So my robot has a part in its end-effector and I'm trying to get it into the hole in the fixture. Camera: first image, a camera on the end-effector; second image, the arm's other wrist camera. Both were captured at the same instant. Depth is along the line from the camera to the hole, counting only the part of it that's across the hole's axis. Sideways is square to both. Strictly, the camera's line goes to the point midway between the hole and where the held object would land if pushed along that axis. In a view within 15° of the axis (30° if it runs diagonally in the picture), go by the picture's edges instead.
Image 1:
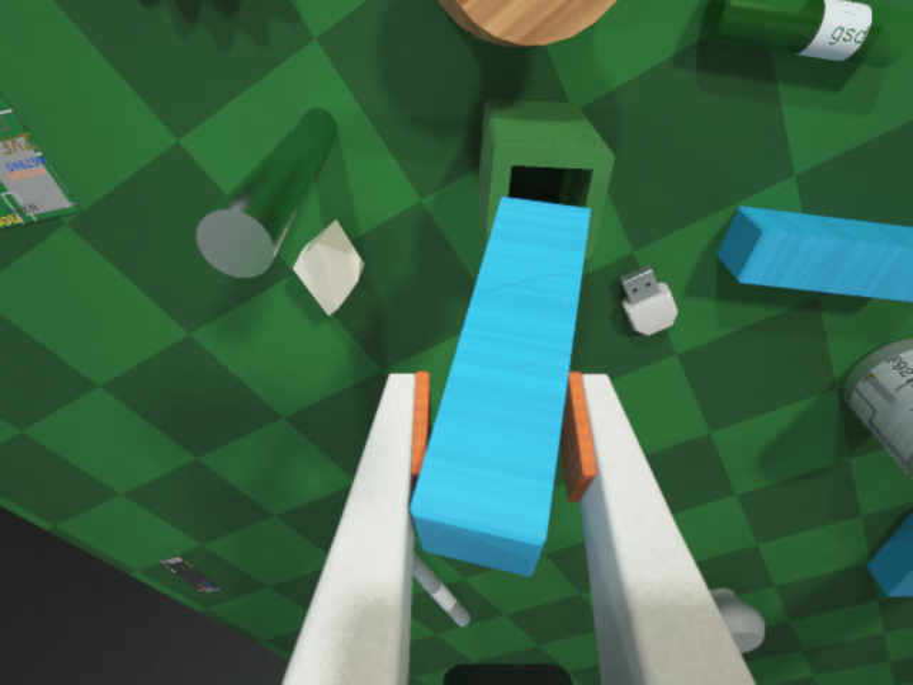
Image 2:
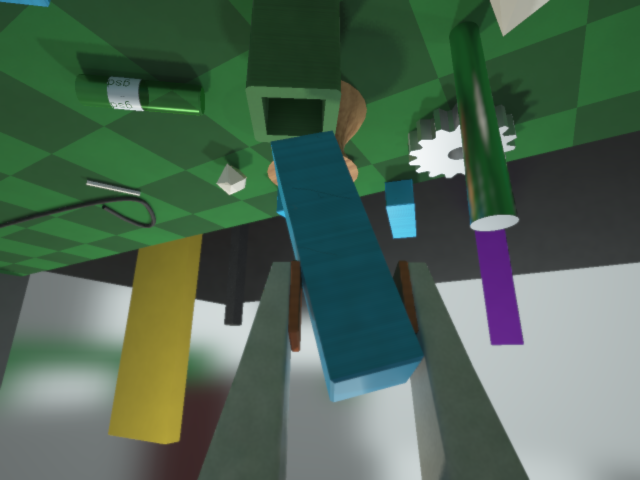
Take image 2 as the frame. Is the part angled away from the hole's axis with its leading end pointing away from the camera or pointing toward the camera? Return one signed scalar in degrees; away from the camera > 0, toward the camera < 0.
17
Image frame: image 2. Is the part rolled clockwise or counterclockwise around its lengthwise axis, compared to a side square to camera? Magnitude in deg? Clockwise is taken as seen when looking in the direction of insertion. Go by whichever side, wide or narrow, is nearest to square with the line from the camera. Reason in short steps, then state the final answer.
Across its leading end, its midline runs from (276,163) to (329,153)
Square to the camera, that would run from (277,166) to (329,149)
So it's rolled about 10° clockwise
Answer: clockwise, 10°
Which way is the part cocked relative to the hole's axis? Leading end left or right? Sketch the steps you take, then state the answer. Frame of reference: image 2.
Leading end at (303,158)
50 mm back along its center line: (342,283)
If it were straight, that would be at (300,303)
The difference has a component of 38.6 px right
At about 3.5 px/mm, that's 38.6 / 3.5 = 11.0 mm
Its back end leans asin(11.0 / 50) = 13° that way, so its leading end points left
Answer: left
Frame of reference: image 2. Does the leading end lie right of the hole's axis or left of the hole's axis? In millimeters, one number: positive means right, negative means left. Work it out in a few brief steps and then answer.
Leading end at (303,158), hole at (294,118)
Gap along the axis ≈ 16.4 mm
Pushed straight in, it lands at (304,118)
Its miss has a component of 9.8 px right
Scale that way ≈ 2.79 px/mm
Offset = 9.8 / 2.79 = 3.5 mm
Answer: 3.5
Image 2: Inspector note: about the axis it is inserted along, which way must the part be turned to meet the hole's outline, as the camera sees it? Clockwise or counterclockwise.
clockwise
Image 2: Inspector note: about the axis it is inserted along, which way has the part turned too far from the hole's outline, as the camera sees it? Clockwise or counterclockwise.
counterclockwise
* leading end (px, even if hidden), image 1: (541,234)
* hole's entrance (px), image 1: (546,206)
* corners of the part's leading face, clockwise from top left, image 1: (505,197), (587,208), (573,267), (501,256)
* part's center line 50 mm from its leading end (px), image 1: (504,408)
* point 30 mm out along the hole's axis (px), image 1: (565,260)
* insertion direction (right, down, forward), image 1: [-0.01, -0.61, 0.79]
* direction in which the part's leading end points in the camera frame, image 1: [0.23, -0.78, 0.58]
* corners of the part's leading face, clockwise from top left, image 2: (272,141), (329,131), (329,172), (279,182)
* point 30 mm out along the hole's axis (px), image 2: (292,194)
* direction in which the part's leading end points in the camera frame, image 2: [-0.24, -0.80, 0.55]
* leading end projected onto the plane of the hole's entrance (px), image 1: (533,207)
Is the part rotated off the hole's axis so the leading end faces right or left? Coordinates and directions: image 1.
right
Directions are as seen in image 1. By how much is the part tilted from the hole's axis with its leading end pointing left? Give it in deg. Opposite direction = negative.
-19
